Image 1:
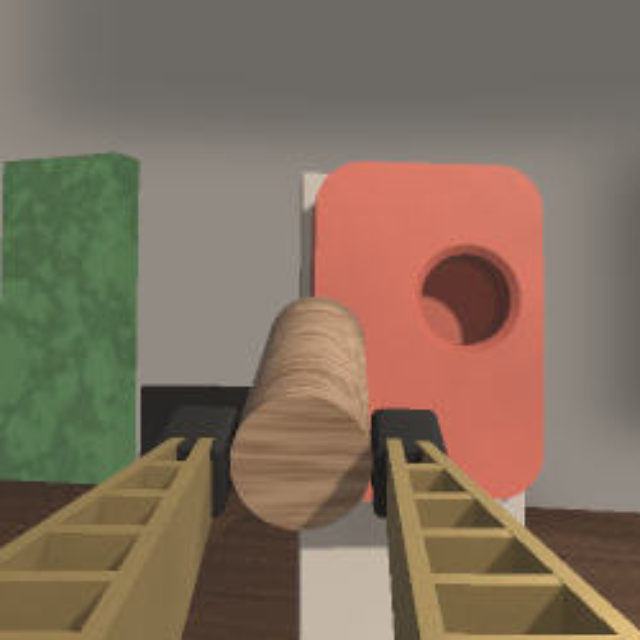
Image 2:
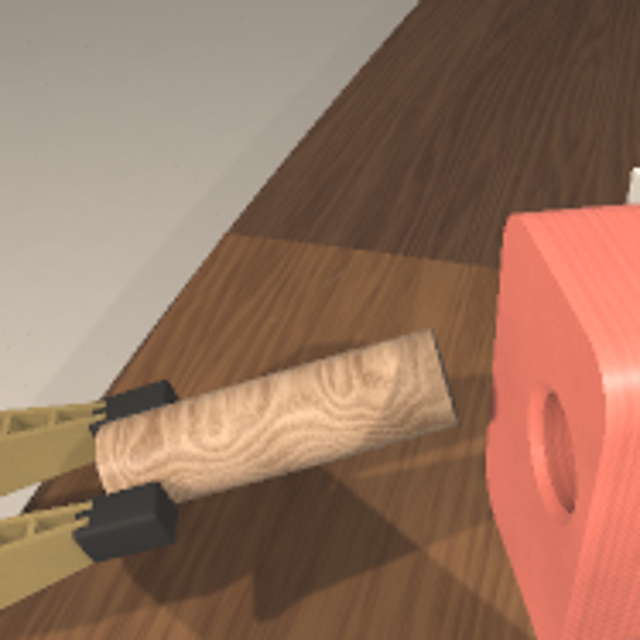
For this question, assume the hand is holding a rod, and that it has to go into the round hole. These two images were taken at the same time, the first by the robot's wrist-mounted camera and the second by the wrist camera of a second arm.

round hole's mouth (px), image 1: (467, 299)
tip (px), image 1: (316, 343)
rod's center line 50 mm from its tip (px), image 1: (307, 412)
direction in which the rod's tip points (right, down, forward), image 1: [-0.02, -0.22, 0.98]
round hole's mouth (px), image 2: (551, 454)
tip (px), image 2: (445, 376)
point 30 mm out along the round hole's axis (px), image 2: (381, 480)
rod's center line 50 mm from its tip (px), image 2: (221, 440)
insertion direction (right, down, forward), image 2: [0.98, -0.13, 0.18]
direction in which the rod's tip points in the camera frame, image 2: [0.96, -0.27, -0.06]
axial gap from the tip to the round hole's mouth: 10.2 mm
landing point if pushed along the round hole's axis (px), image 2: (492, 370)
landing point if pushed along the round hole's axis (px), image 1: (314, 344)
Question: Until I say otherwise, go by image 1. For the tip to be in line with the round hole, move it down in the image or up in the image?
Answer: up
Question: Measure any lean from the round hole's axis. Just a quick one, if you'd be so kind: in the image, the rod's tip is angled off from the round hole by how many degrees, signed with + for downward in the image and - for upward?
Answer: -15°
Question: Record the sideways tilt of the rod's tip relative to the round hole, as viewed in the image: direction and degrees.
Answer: Right, 5°
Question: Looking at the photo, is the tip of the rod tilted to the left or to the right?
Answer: To the right.
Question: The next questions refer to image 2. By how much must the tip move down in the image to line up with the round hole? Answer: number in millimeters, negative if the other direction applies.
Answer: +17.4
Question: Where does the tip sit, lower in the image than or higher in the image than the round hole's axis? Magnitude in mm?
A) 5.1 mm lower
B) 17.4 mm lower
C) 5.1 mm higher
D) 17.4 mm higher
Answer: D
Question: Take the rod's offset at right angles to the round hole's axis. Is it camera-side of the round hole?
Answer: No.
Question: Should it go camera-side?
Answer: Yes.
